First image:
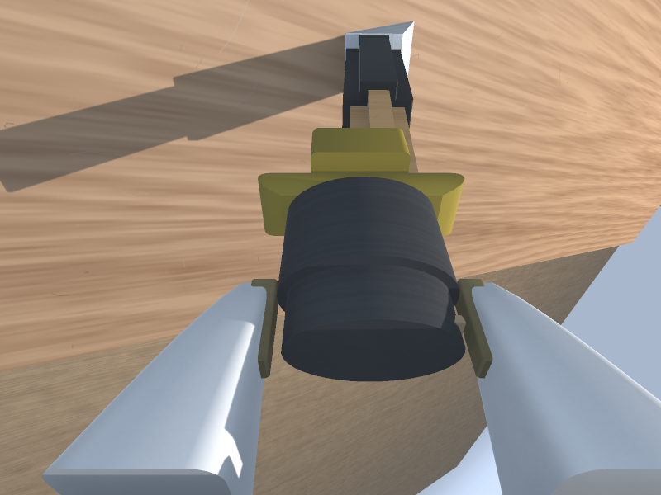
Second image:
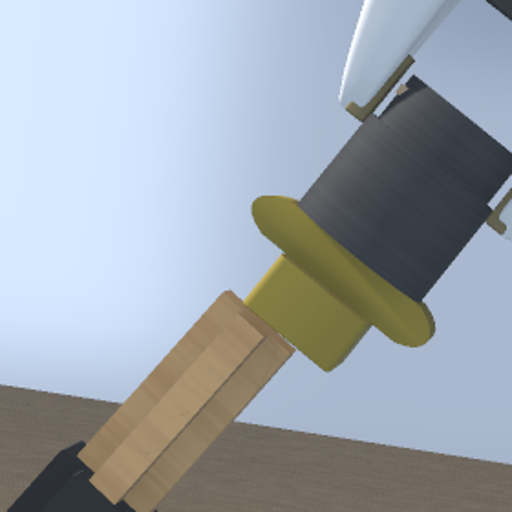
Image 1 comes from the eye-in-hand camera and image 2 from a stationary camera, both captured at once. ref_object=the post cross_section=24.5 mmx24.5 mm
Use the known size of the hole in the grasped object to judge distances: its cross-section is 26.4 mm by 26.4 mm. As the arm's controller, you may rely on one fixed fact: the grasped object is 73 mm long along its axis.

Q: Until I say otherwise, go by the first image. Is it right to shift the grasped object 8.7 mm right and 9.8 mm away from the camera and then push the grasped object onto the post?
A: Not yet. Tilt the grasped object's back end 3 deg left, pivoting on its leading end. Then make that move, and guide it straight on.
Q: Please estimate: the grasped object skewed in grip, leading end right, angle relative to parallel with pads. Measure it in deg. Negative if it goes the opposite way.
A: 0
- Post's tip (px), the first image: [382, 182]
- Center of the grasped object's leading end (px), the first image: [356, 167]
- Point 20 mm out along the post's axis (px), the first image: [384, 216]
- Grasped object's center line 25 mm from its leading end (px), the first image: [360, 212]
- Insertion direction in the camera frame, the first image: [0.05, -0.65, 0.76]
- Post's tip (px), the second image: [260, 321]
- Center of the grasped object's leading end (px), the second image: [293, 333]
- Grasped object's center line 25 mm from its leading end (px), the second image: [353, 259]
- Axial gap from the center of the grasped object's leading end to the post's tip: 5.2 mm
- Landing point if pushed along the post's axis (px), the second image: [280, 348]
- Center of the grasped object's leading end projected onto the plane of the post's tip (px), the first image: [356, 160]
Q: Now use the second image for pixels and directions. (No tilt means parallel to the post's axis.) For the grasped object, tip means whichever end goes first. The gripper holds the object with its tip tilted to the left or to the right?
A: The tip is tilted to the right.
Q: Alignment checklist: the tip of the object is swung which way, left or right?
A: right
